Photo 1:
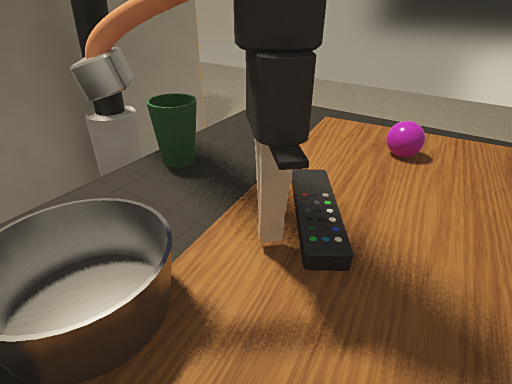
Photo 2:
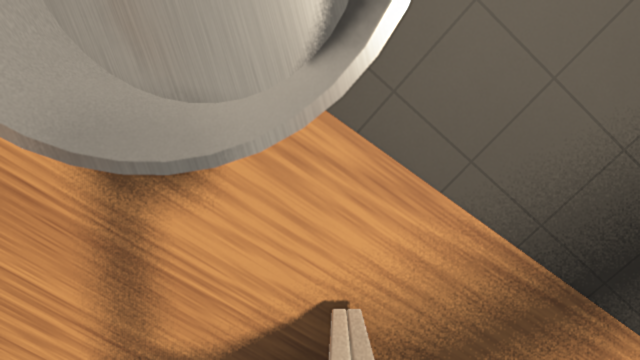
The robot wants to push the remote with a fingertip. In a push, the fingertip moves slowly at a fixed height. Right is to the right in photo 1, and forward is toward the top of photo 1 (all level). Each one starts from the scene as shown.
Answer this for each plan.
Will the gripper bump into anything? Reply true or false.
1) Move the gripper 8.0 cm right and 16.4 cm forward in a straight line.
true
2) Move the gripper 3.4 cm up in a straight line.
false
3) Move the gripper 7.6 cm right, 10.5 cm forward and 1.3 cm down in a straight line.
true
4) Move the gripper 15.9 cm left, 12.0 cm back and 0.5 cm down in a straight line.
true
